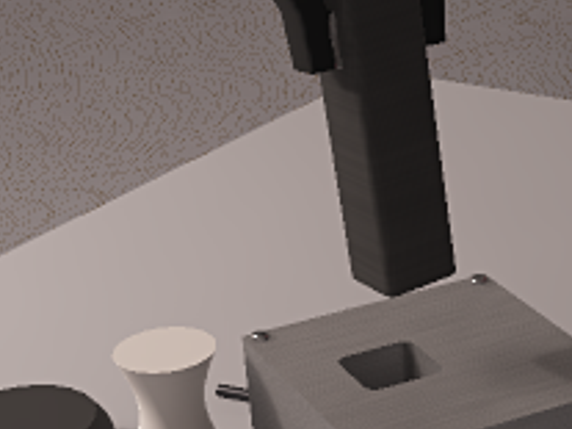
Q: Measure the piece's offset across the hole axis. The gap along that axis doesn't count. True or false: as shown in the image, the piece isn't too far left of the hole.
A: True

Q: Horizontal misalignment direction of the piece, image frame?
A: right

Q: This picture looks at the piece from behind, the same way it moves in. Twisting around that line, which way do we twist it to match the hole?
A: Clockwise.

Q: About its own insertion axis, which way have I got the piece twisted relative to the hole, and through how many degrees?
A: Counterclockwise, through 6 degrees.

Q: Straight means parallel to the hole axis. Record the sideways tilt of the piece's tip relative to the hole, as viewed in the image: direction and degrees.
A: Right, 4°

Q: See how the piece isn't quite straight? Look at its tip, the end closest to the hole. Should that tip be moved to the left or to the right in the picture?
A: Left
